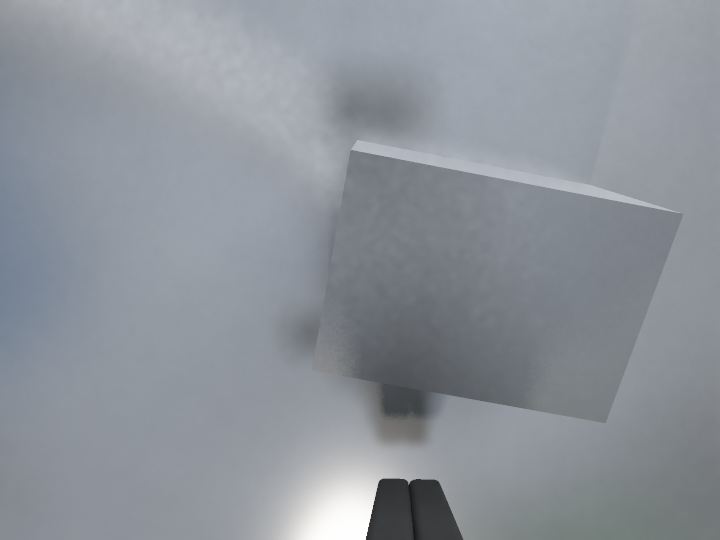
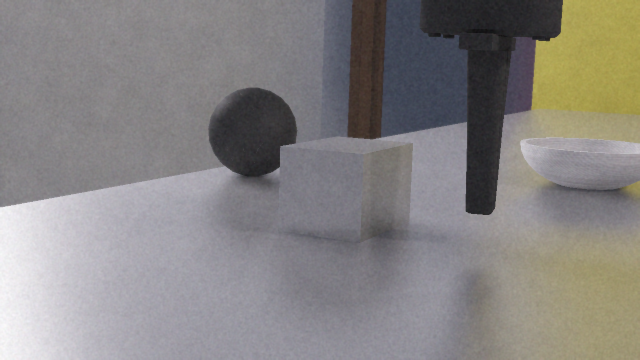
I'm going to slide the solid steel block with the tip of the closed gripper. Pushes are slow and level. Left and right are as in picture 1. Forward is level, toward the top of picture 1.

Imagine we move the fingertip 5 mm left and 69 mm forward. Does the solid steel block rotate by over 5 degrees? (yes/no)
yes
